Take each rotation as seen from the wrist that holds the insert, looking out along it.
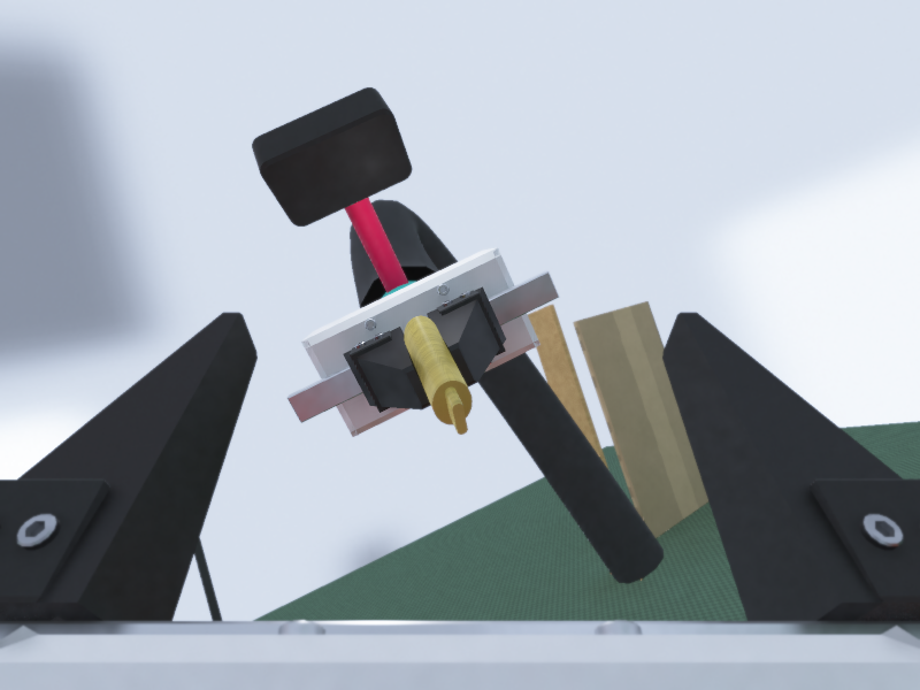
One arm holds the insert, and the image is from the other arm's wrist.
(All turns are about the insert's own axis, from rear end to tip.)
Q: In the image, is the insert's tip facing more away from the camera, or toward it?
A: toward
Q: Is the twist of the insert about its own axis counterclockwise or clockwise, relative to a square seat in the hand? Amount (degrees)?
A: 11 deg counterclockwise
